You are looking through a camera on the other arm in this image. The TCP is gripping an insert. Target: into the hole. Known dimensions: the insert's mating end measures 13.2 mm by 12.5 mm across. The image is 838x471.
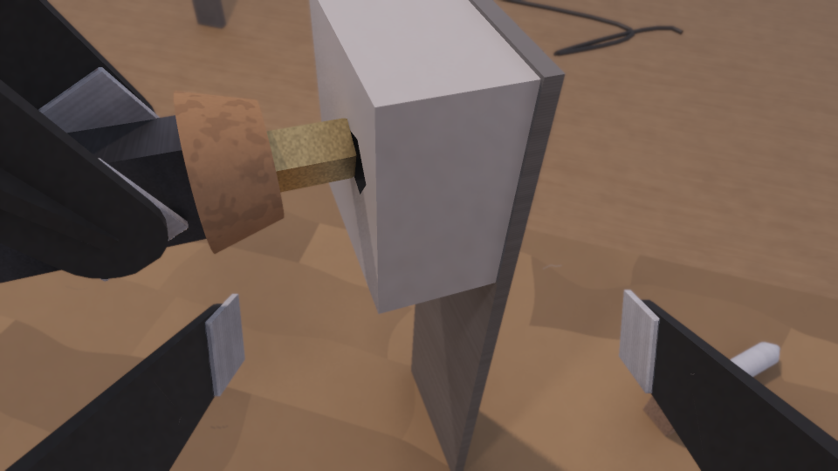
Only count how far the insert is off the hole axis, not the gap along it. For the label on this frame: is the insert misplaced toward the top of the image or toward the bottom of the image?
Top
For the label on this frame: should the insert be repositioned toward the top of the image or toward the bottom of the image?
Bottom
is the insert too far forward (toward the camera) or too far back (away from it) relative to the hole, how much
too far back, 3.2 mm
